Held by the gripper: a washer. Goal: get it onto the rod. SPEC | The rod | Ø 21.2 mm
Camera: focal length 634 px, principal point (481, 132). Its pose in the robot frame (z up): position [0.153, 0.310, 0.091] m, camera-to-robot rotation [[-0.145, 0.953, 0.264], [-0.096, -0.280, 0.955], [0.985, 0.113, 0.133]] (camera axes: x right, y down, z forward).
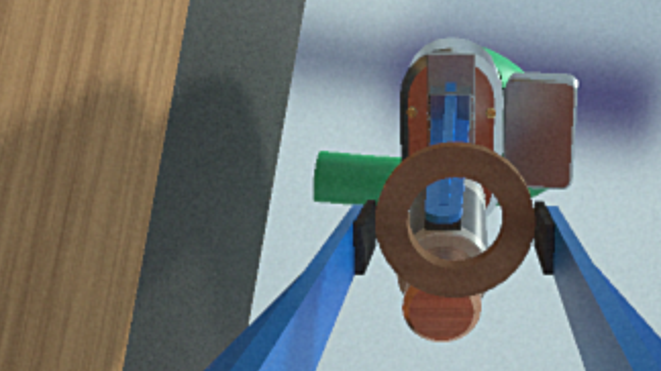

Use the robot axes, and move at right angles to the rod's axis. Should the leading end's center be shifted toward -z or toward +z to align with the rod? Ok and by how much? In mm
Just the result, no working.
1 mm +z

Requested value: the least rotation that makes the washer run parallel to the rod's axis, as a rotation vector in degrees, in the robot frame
[0, 0, 3]

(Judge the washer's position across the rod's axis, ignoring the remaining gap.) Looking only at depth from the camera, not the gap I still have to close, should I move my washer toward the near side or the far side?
Toward the far side.

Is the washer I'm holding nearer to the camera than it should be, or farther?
It's nearer than it should be.

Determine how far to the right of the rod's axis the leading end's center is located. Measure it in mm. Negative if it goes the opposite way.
2

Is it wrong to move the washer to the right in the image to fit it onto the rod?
Yes

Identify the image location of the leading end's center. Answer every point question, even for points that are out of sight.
(455, 216)

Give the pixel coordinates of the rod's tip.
(441, 312)

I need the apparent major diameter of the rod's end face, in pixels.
65

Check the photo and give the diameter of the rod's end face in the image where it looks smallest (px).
57

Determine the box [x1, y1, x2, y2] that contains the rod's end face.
[409, 283, 473, 340]

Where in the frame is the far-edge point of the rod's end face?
(440, 340)

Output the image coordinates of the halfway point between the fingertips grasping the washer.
(455, 222)

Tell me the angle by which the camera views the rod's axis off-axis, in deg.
32

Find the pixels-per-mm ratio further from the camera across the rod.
3.4

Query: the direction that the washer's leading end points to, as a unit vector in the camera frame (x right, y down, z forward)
[-0.04, -0.21, 0.98]

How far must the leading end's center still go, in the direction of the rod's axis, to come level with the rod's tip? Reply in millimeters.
12 mm

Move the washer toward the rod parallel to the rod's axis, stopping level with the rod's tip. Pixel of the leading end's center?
(456, 197)
